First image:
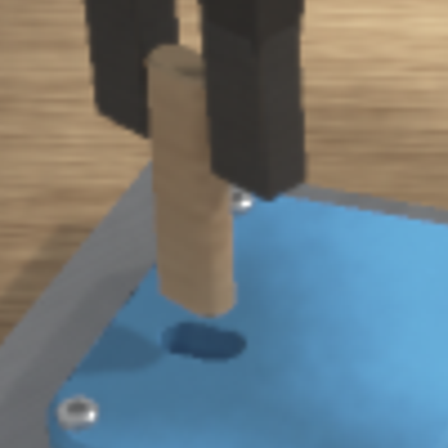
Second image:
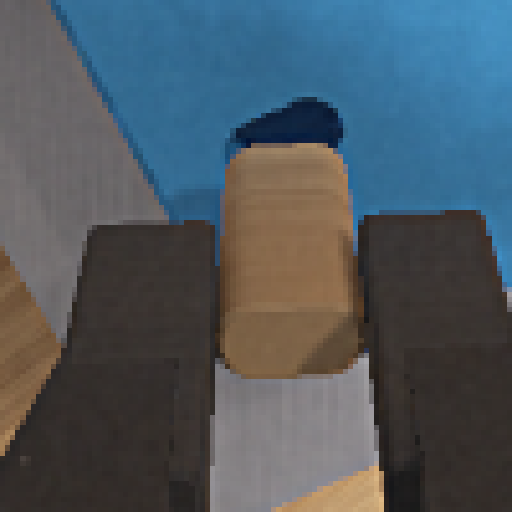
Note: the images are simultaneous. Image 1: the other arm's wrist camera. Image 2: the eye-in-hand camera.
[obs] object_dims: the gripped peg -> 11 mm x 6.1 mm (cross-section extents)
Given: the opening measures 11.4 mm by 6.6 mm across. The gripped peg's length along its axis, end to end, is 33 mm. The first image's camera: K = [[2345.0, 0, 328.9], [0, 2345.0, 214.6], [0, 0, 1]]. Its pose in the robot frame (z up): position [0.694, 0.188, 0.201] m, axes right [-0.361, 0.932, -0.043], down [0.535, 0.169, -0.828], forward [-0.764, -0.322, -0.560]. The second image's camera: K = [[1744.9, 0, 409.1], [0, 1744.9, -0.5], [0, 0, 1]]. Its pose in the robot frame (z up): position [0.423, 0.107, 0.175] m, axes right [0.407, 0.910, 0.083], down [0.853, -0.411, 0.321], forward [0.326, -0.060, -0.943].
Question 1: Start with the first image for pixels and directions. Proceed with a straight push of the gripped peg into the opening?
No. Tilt the gripped peg's tail end 2° left and 2° to the near side, pivoting on its tip. Twist it 24° counterclockwise, as seen from its tail end. Then push it straight in.
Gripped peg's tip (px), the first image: [196, 298]
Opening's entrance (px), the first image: [201, 340]
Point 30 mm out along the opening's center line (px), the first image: [182, 138]
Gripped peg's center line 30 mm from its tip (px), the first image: [187, 85]
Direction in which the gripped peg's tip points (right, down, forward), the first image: [0.01, 0.85, 0.53]
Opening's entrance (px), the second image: [283, 143]
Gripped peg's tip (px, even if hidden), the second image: [286, 174]
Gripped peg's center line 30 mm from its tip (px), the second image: [290, 323]
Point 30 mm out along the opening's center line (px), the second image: [289, 296]
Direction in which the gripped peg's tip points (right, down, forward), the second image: [-0.08, -0.27, 0.96]
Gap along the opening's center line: 7 mm
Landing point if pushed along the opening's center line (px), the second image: [284, 144]
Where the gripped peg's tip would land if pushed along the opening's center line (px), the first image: [200, 341]
